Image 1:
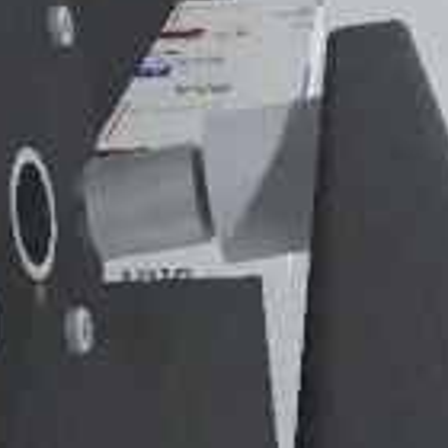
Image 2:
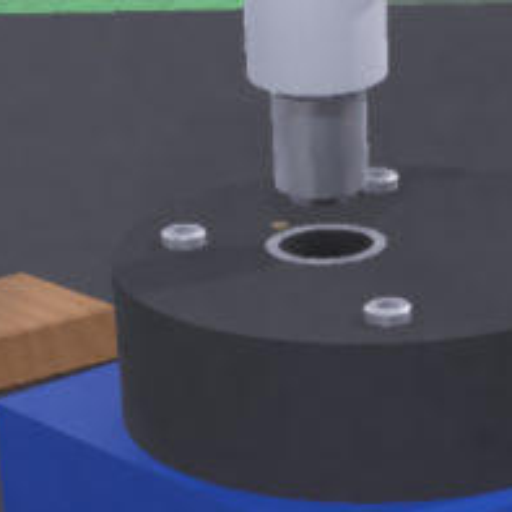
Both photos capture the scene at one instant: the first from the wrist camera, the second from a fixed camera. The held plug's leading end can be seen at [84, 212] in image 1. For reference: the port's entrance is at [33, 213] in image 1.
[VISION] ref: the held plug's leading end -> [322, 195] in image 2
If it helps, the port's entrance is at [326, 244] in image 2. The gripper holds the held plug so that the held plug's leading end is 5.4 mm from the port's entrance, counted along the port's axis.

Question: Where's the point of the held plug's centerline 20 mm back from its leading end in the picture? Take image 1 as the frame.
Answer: [274, 179]
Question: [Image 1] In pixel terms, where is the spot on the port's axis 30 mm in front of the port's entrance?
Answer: [319, 174]
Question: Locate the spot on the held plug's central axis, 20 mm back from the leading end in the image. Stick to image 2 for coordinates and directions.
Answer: [315, 18]
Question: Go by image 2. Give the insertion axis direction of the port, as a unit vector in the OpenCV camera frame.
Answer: [0.02, 0.86, 0.51]
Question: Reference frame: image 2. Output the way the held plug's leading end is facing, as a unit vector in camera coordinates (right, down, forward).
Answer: [0.01, 0.83, 0.55]
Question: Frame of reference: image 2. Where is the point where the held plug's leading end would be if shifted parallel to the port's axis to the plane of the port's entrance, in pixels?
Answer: [324, 242]
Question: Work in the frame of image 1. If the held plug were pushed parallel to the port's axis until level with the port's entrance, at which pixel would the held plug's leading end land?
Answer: [33, 219]
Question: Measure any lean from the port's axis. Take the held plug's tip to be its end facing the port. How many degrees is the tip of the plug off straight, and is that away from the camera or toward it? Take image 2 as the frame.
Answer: 2.8°, away from the camera
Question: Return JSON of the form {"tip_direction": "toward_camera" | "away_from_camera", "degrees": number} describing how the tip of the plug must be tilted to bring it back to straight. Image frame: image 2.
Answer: {"tip_direction": "toward_camera", "degrees": 2.8}
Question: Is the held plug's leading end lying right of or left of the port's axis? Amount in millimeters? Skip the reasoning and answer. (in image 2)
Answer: Left, 0.2 mm
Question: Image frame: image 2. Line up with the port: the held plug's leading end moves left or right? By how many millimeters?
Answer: Right, 0.2 mm
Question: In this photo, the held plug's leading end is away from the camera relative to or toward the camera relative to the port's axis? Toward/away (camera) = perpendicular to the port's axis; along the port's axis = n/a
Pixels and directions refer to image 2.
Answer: Away
